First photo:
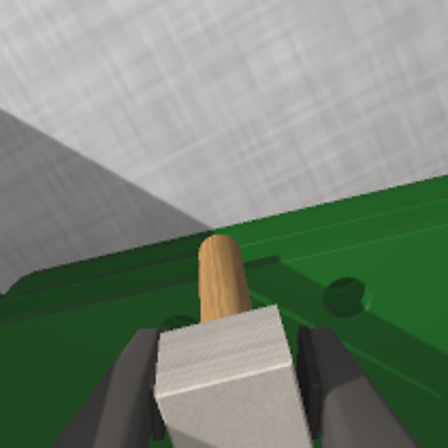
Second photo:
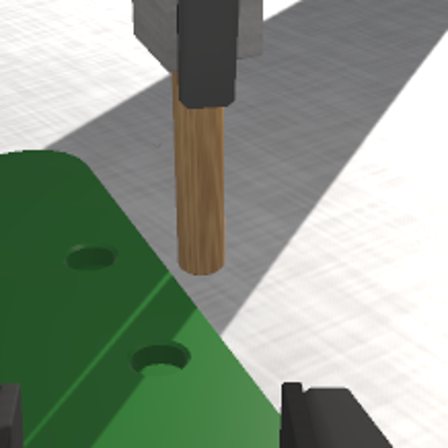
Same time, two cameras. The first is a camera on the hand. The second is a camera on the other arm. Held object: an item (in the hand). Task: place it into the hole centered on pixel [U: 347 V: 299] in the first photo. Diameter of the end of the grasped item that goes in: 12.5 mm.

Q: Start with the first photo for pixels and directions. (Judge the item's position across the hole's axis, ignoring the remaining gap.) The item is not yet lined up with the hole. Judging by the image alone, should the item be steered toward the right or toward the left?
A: Toward the right
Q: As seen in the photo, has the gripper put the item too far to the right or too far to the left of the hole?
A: It has put it too far to the left.
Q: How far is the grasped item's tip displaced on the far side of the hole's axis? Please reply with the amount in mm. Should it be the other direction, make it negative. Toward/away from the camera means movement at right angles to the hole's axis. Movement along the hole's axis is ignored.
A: -24
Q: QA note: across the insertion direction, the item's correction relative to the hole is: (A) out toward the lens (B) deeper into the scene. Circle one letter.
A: B
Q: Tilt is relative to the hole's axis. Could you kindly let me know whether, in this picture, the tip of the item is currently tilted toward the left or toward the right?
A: The tip is tilted toward the left.
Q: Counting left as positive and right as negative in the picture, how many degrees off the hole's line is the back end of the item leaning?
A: -4°
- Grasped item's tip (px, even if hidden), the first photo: (219, 253)
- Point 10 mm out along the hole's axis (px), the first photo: (352, 314)
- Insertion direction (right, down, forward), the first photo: [-0.01, -0.41, 0.91]
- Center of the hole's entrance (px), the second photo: (158, 357)
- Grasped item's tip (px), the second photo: (201, 263)
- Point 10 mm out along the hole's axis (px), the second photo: (156, 322)
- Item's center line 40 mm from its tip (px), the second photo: (198, 130)
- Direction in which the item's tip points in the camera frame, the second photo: [0.04, 0.82, 0.58]
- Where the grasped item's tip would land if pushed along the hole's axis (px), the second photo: (201, 269)
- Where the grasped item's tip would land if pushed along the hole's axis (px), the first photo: (219, 251)
